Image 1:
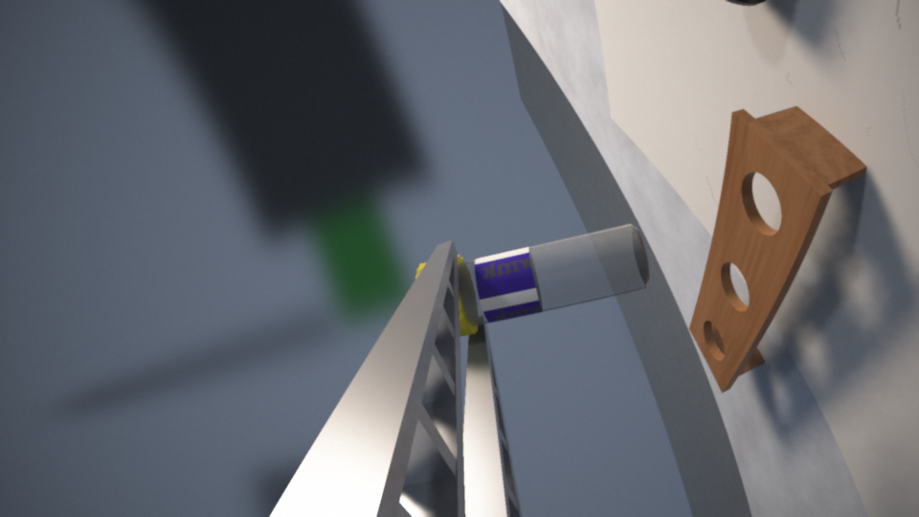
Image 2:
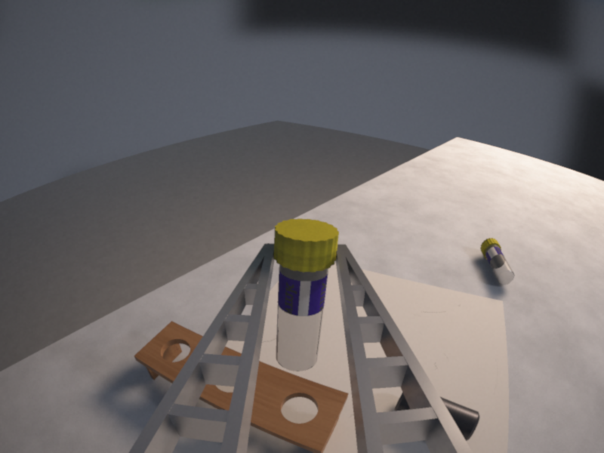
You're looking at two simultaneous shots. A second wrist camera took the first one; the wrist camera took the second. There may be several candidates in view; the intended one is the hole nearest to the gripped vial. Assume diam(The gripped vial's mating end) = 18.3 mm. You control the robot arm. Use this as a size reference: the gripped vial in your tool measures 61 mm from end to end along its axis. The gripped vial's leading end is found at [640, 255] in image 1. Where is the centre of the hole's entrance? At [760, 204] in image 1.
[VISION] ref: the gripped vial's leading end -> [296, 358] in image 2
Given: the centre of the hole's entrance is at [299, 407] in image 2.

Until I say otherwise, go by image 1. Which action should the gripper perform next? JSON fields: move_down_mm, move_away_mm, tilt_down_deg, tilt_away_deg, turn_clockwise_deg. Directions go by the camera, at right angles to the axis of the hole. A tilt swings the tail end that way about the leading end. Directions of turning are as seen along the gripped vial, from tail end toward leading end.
{"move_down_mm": -1.0, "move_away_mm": -0.9, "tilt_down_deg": 7, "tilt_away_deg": -5, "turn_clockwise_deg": 0}
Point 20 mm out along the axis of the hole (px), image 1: [710, 224]
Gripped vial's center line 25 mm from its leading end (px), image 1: [553, 275]
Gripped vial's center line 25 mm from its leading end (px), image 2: [300, 313]
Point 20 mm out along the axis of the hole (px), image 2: [299, 387]
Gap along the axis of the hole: 43.6 mm
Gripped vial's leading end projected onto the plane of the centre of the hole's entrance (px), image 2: [296, 407]
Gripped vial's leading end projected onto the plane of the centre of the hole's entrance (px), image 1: [760, 207]
